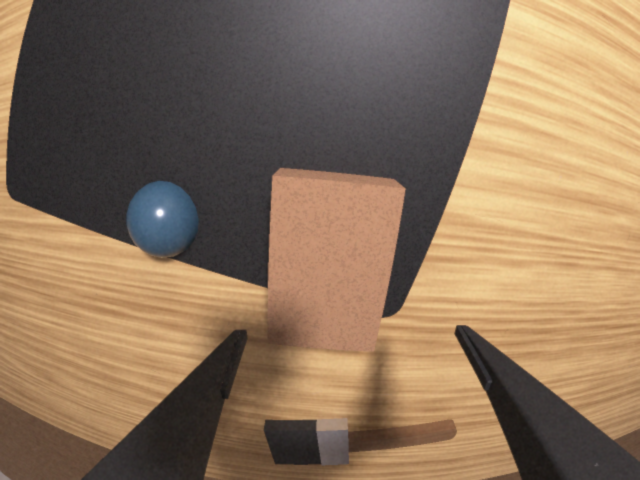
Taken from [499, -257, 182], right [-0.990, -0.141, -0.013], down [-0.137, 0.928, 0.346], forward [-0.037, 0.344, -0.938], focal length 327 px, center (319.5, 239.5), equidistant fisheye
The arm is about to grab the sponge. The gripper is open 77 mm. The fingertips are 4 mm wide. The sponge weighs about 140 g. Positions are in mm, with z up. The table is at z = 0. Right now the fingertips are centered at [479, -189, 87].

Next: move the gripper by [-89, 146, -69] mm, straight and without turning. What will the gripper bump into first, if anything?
Nothing

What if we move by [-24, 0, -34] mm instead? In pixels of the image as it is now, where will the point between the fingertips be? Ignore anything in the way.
[399, 295]
